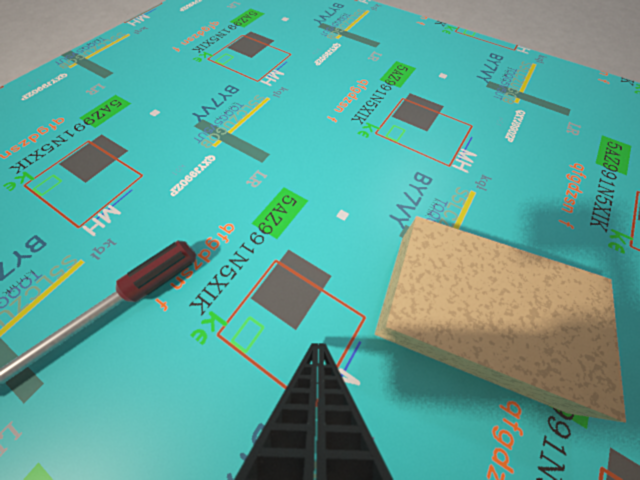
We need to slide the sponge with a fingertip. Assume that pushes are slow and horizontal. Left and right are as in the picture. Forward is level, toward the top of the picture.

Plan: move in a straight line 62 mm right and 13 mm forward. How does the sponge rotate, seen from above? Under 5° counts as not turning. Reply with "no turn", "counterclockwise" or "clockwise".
no turn

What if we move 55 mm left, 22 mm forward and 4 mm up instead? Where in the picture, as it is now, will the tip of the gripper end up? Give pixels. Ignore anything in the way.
[221, 304]

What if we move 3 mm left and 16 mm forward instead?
[313, 316]

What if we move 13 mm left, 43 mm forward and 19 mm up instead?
[294, 259]
